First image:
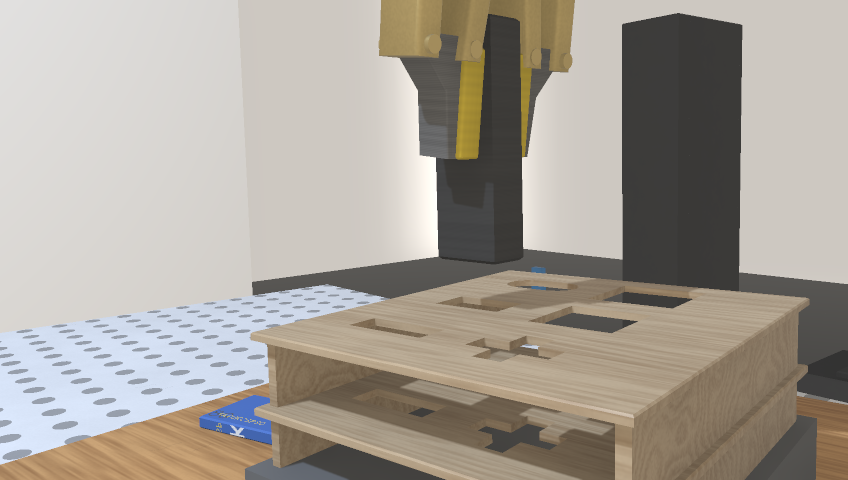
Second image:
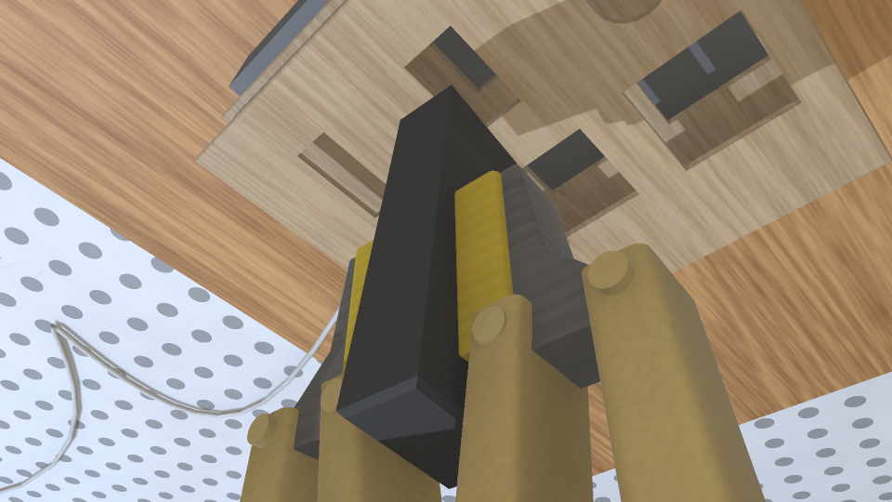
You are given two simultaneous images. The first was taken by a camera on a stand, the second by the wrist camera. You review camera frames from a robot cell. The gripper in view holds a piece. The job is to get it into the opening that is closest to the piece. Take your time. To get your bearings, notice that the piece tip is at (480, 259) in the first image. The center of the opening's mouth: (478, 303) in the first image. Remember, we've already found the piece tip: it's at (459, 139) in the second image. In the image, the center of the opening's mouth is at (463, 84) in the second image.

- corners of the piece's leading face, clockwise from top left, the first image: (442, 258), (467, 254), (519, 260), (494, 264)
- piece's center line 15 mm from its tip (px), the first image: (479, 206)
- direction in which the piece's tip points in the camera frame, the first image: [0.03, 1.00, 0.09]
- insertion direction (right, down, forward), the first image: [0.03, 1.00, 0.09]
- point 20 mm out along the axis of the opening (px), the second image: (458, 137)
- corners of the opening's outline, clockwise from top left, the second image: (404, 67), (450, 25), (521, 101), (475, 136)
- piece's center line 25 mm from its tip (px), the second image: (452, 222)
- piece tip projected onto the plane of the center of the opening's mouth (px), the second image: (462, 104)
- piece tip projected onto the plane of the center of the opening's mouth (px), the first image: (481, 306)
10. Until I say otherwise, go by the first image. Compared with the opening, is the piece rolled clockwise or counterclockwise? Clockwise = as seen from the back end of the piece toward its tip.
clockwise
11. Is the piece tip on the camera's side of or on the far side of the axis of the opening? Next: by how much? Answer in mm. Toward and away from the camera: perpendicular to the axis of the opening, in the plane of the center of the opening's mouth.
4 mm to the camera's side
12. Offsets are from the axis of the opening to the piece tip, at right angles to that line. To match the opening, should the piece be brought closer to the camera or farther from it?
Farther
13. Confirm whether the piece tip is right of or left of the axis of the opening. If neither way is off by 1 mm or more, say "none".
none
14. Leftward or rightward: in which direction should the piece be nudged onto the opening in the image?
Leftward
